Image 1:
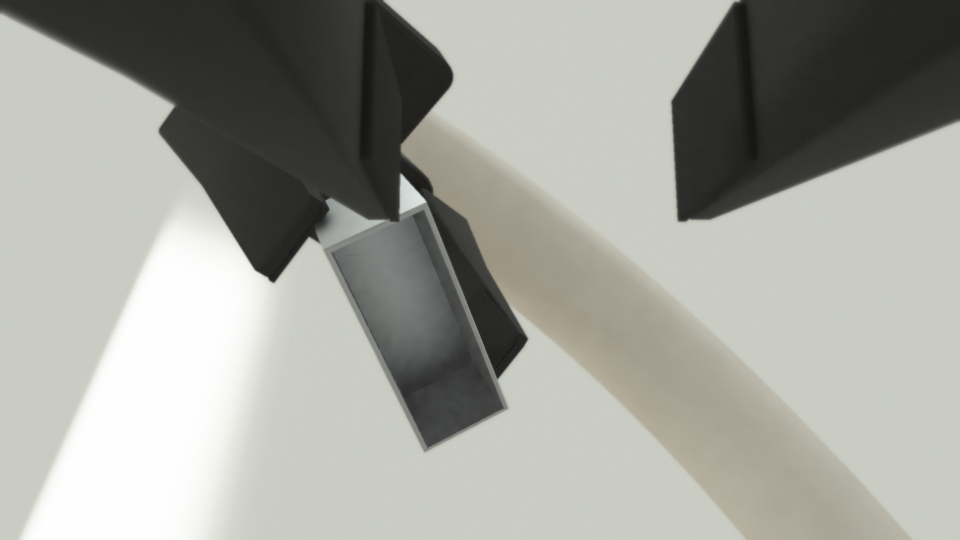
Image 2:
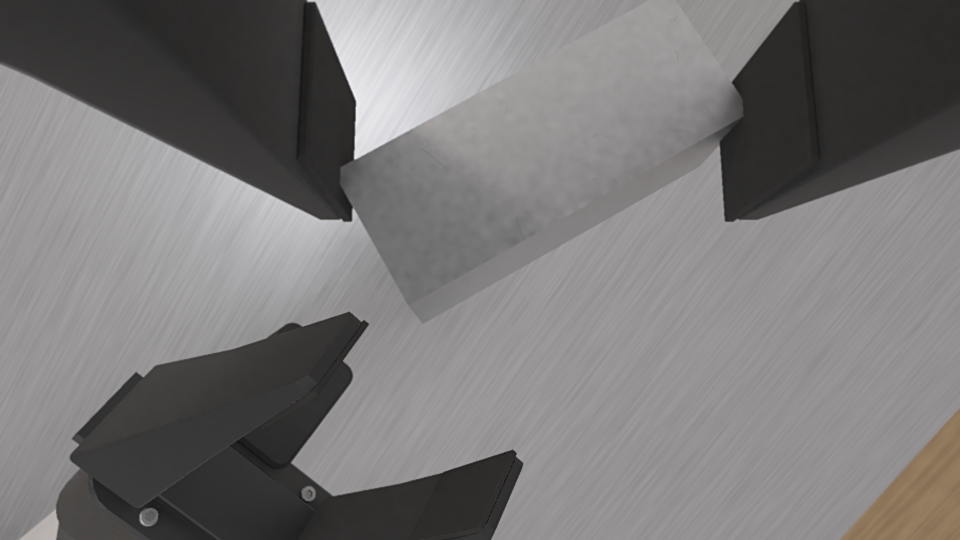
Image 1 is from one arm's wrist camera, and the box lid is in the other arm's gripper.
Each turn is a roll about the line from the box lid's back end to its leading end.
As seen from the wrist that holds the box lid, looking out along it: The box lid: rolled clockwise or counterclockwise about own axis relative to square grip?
Counterclockwise
